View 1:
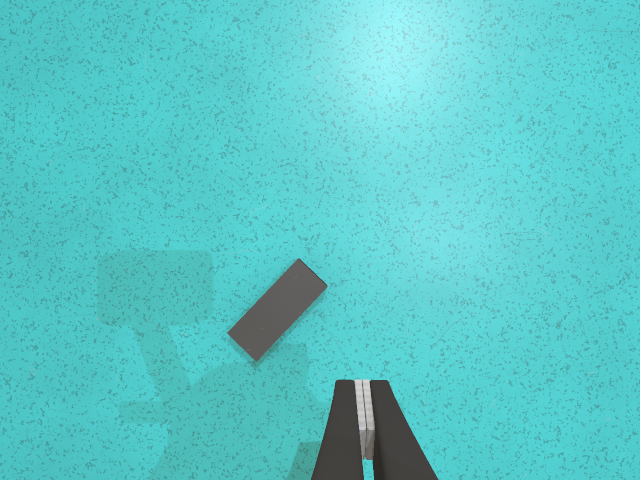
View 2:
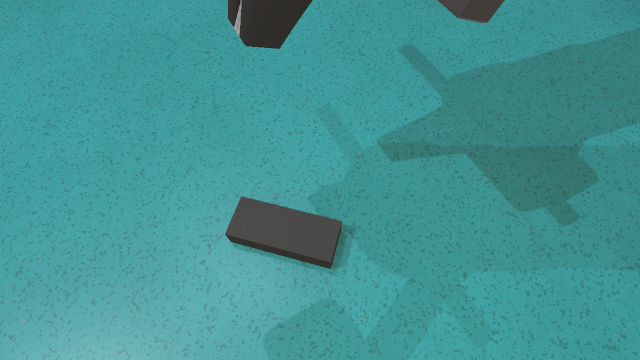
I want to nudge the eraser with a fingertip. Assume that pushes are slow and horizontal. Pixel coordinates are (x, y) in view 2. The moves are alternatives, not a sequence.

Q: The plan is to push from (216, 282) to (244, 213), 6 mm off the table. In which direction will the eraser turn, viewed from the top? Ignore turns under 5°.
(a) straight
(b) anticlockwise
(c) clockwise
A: c

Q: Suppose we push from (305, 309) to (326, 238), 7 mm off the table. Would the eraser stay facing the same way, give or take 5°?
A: No.

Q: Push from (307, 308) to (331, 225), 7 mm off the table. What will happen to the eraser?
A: It slides, and turns counterclockwise by about 45° (seen from above).

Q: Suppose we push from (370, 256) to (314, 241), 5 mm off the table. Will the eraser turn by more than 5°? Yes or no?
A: No

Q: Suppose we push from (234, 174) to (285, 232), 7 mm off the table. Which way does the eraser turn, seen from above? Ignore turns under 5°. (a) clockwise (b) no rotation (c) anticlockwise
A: c

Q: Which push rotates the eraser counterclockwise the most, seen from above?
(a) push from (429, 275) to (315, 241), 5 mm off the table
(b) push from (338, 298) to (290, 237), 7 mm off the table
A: (b)

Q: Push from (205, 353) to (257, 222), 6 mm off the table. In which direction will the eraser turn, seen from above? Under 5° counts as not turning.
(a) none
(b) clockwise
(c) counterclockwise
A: b

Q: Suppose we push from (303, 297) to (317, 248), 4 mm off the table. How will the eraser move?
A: It slides, and turns counterclockwise by about 35° (seen from above).

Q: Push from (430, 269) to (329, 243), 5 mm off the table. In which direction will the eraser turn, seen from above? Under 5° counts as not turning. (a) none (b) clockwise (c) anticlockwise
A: a

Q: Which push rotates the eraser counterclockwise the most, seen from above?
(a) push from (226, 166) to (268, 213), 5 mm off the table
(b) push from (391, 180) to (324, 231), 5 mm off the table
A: (a)

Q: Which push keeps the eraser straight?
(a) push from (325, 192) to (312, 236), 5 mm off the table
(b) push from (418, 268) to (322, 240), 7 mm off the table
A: (b)
